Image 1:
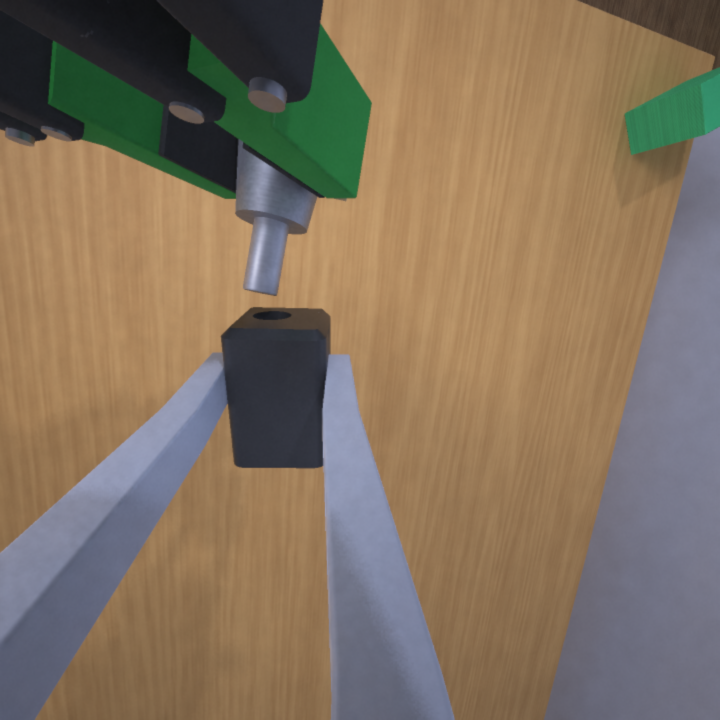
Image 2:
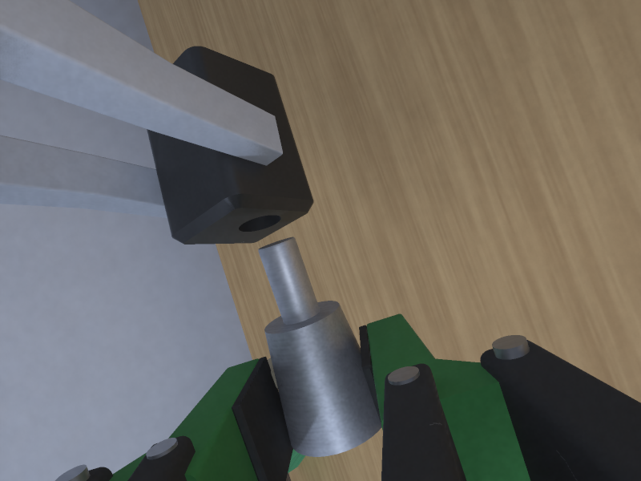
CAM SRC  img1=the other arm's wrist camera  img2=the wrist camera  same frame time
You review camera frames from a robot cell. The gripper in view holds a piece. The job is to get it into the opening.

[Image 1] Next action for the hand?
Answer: Tilt the piece's rear end 13° left and 13° to the near side, pivoting on its tip. Shift the piece 2.8 mm right and 0.9 mm to the near side. Then slide it straight in.
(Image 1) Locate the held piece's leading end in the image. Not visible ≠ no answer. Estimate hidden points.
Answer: (260, 292)
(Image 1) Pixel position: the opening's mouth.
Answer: (272, 315)
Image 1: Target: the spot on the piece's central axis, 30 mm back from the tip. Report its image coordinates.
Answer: (280, 176)
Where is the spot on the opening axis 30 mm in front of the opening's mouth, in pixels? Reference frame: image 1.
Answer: (265, 192)
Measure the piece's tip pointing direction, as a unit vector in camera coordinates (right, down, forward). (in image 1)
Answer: [-0.19, 0.98, 0.07]
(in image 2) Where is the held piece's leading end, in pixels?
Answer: (276, 243)
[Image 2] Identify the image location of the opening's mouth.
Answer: (260, 223)
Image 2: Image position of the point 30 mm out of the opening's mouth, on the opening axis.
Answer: (295, 350)
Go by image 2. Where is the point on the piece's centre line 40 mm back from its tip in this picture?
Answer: (331, 402)
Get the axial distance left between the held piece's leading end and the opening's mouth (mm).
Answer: 6.0 mm
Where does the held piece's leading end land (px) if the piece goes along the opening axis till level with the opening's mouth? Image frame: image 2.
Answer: (269, 218)
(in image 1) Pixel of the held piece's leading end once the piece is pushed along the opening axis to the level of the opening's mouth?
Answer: (261, 314)
